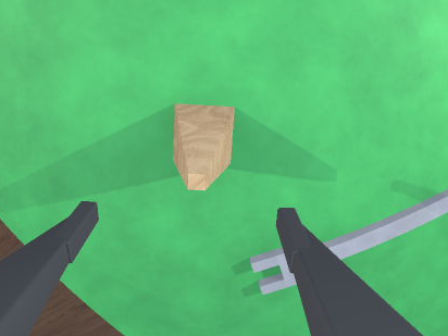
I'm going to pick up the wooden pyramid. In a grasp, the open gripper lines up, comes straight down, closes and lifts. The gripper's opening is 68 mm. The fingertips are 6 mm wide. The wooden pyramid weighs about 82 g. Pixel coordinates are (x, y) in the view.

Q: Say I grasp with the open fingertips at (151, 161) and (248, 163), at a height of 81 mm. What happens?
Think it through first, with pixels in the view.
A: Way in: clear.
The fingers overlap it by 33 mm from their tips.
Width at the pads: 22 mm
Once gripped, the pads press on it about 10° from head-on.
Weight: about 82 g
Center of mass: (201, 145), 2 mm horizontally from the middle of where it's gripped
The pads can hold that.
Answer: It's held firmly, and lifts cleanly.
